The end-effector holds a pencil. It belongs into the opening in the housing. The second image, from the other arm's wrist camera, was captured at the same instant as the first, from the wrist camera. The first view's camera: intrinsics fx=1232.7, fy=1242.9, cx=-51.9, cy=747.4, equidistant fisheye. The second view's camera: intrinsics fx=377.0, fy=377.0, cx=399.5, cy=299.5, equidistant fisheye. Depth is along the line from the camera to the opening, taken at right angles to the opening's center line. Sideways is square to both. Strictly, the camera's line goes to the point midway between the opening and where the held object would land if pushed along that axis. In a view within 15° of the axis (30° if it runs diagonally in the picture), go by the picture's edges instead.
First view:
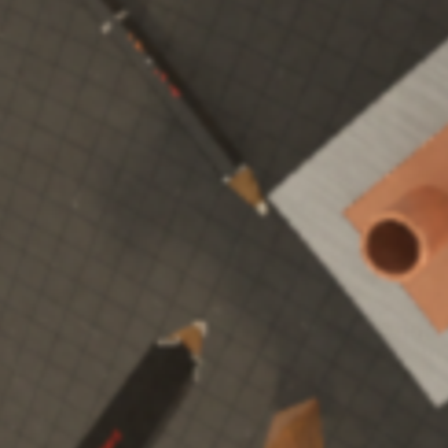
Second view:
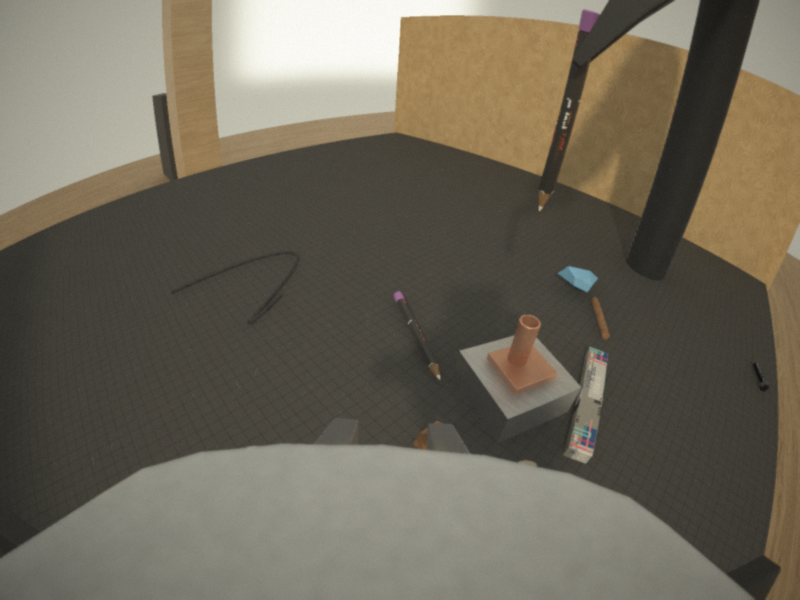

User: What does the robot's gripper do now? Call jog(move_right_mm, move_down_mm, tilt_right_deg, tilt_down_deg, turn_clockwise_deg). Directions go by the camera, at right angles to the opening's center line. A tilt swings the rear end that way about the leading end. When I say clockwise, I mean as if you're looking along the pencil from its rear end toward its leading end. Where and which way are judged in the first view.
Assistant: jog(14.7, 1.0, -5, -10, 0)
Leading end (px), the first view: x=201, y=323
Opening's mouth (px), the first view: x=392, y=247
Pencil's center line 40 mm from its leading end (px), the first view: x=122, y=438
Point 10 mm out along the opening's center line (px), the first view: x=382, y=256
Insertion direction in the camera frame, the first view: [0.54, -0.54, 0.64]
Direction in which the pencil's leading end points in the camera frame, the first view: [0.46, -0.69, 0.56]
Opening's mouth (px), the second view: x=530, y=321
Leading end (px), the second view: x=539, y=210
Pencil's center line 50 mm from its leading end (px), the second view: x=560, y=140
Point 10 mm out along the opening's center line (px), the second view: x=533, y=310
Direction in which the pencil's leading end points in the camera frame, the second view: [-0.05, 0.68, 0.74]
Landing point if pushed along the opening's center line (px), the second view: x=512, y=314
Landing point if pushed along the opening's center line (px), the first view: x=334, y=228

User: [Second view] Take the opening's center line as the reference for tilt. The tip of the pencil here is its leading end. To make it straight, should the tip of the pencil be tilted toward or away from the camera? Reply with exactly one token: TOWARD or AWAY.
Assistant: TOWARD
